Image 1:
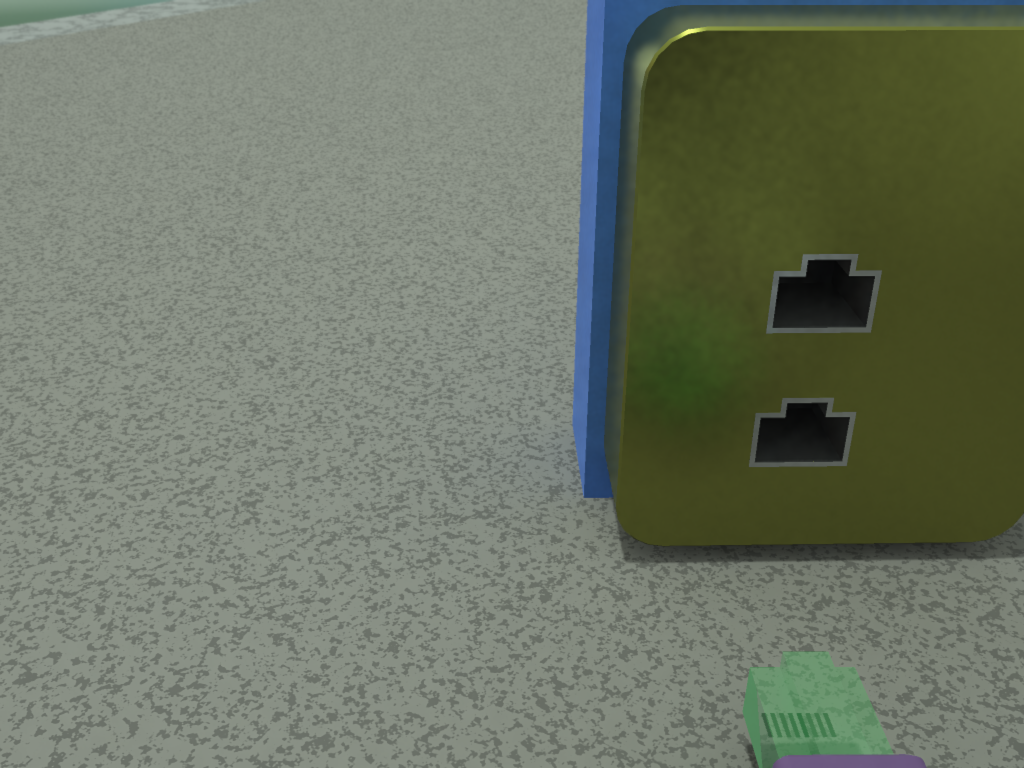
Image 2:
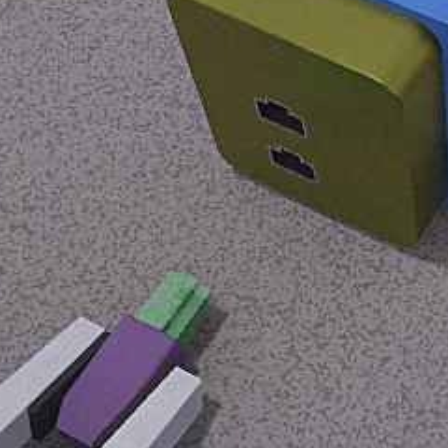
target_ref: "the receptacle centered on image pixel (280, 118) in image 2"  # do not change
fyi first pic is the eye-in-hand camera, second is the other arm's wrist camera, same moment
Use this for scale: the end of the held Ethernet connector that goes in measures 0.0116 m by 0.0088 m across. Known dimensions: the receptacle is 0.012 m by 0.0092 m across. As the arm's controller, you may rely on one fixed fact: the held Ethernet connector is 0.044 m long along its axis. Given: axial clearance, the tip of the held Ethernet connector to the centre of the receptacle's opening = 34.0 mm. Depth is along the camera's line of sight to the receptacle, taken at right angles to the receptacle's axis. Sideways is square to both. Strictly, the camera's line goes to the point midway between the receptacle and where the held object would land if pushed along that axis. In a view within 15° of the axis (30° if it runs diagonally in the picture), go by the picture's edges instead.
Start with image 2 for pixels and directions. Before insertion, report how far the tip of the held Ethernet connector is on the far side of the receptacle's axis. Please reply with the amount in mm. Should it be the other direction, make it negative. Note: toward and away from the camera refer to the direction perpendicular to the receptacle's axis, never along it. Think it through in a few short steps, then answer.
Image 2: tip at x=194, y=284, receptacle at x=280, y=118
Image 1: tip at x=797, y=687, receptacle at x=823, y=302
Let g be the gap along the axis, d the offset away from image 2's camera, and s the offset to the right in image 2
s ≈ 6.5 mm
In image 2 it looks 44.3 mm out along the axis: 0.91 g + 0.41 d - 0.01 s = 44.3
In image 1 it looks -26.5 mm across the axis (right is positive): -0.91 d + 0.42 s = -26.5
Solving: g = 34.3 mm, d = 32.1 mm
So: 32.1
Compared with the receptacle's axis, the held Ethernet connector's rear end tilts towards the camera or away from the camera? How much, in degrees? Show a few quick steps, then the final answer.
If it were straight, the held Ethernet connector would be seen about 74° from end-on
It's seen about 74° from end-on
Its rear end leans 74 - 74 = 0°
So: 0 degrees
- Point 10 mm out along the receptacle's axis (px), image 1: x=847, y=335
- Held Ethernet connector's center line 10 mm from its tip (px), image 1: x=823, y=758
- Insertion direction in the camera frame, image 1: [-0.03, -0.47, 0.88]
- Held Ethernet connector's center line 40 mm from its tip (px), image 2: x=90, y=428
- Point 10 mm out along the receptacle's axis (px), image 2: x=256, y=151
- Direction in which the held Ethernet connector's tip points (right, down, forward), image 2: [0.45, -0.75, 0.48]
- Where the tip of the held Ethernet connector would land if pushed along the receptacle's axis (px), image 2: x=271, y=177
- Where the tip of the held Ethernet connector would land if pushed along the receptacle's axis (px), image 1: x=732, y=512
